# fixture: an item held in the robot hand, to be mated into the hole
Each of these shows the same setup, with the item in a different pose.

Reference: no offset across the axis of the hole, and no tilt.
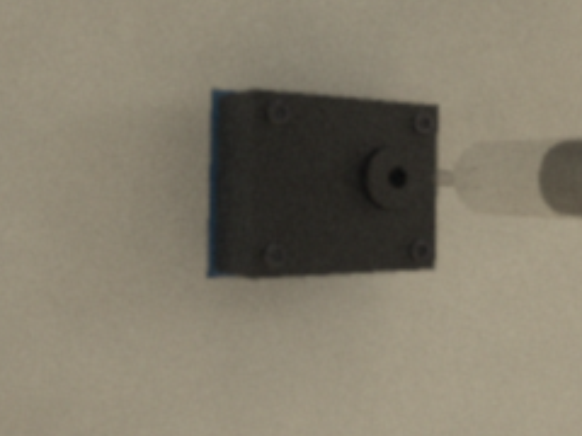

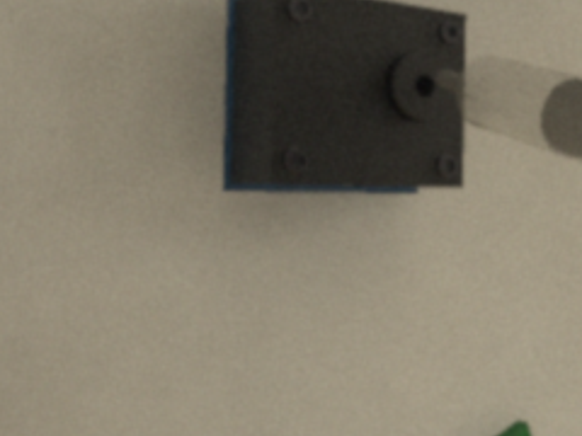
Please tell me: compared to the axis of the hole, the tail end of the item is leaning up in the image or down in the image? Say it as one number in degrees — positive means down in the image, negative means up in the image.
14
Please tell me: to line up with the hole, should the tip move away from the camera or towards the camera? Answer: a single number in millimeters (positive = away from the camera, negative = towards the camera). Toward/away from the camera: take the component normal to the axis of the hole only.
-0.7

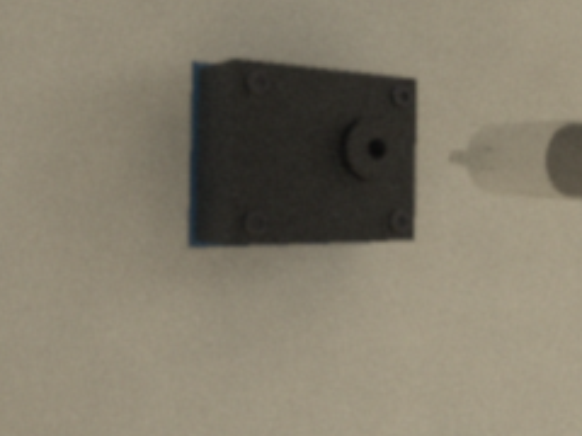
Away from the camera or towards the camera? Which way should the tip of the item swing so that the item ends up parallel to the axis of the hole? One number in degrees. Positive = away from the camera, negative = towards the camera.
-4
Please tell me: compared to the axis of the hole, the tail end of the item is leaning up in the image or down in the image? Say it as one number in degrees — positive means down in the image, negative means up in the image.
2
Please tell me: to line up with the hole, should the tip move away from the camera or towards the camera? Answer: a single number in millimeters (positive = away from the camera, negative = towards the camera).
-6.1

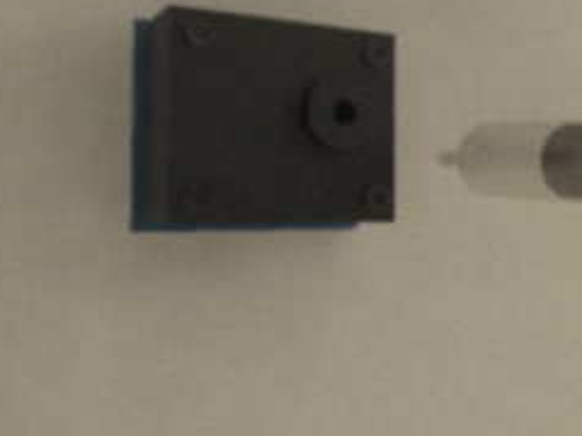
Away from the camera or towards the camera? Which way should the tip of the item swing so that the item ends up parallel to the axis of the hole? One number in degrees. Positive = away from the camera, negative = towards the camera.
1
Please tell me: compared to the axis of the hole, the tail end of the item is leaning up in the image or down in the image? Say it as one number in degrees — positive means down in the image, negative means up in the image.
4
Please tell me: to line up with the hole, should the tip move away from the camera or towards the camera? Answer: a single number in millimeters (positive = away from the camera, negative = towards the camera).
-22.9

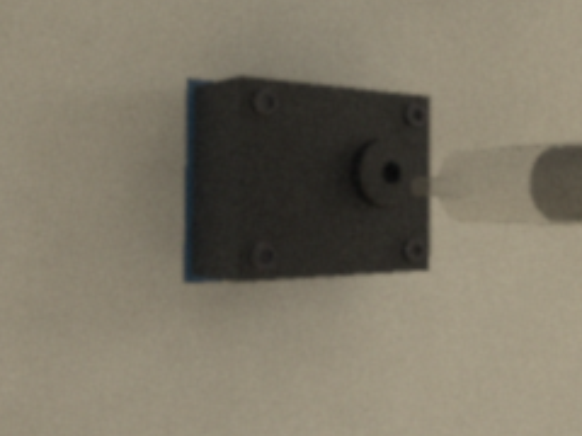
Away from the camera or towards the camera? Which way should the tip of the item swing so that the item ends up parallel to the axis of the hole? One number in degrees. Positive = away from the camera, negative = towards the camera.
0
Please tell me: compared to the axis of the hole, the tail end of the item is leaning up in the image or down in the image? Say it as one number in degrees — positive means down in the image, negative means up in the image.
0
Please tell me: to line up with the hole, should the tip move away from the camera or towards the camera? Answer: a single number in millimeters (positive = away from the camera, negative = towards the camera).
-0.9

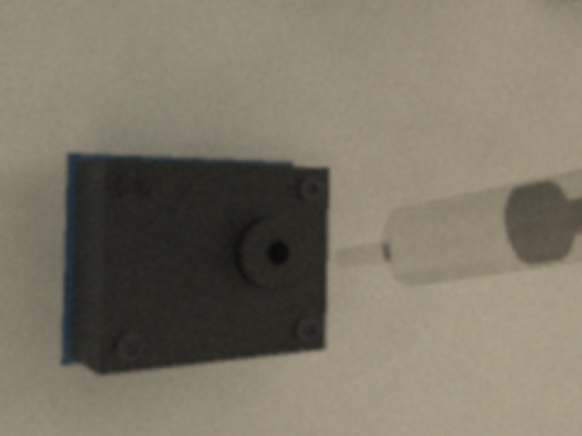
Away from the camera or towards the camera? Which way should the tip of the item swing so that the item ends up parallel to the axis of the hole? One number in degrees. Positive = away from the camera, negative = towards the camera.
17
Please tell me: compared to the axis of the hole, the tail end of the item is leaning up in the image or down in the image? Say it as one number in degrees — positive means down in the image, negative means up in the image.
-14
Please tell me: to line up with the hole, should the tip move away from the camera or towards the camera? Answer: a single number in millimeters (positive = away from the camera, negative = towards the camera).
-3.4

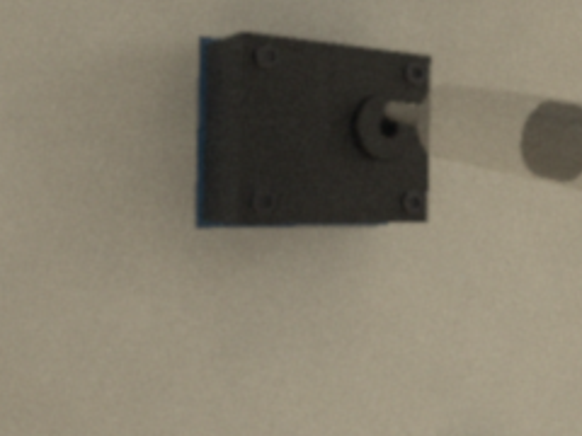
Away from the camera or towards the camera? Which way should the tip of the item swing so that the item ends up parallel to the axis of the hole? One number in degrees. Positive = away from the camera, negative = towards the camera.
9
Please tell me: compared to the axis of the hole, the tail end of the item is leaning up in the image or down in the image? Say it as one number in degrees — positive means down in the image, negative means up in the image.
11
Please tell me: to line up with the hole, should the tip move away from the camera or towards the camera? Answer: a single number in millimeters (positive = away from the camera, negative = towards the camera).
10.3

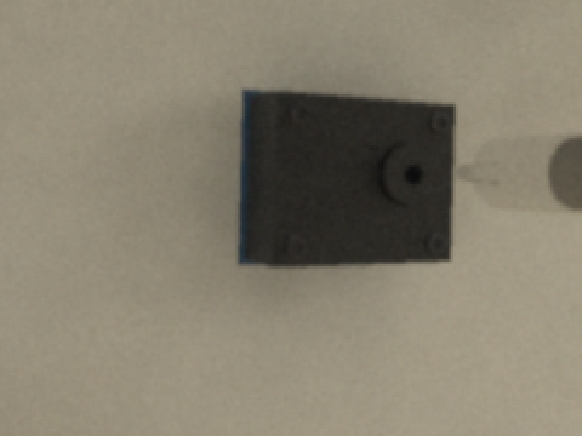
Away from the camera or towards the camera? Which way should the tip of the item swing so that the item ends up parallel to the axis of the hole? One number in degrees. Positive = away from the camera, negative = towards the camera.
0
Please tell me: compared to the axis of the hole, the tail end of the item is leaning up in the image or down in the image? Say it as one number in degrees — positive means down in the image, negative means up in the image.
-1
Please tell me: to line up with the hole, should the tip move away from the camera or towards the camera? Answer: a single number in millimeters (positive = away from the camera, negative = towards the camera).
0.9
